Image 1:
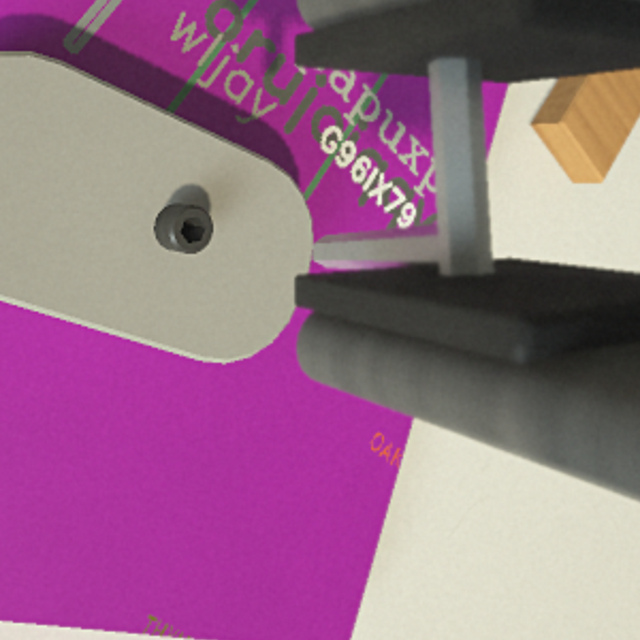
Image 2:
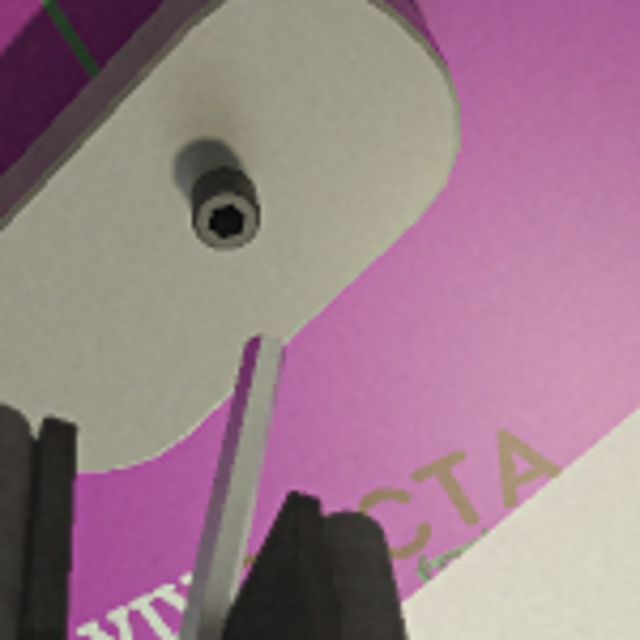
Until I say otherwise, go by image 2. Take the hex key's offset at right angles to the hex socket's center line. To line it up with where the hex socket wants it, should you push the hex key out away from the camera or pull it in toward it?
Push out

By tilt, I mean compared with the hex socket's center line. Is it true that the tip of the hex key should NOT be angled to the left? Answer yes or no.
no

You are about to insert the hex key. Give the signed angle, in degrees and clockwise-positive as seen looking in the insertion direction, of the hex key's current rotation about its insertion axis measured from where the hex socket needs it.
-22°

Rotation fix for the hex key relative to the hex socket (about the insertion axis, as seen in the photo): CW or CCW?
CW

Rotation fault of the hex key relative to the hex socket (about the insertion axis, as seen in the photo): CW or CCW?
CCW

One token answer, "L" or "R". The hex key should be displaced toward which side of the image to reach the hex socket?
L

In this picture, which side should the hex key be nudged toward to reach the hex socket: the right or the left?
It should be nudged toward the left.

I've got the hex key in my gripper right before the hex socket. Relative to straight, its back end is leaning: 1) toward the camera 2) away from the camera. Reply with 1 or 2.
2

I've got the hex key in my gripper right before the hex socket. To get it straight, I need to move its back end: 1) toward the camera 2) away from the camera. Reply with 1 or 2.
1

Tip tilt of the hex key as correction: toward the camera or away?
As correction, the tip should be tilted 15° away from the camera.
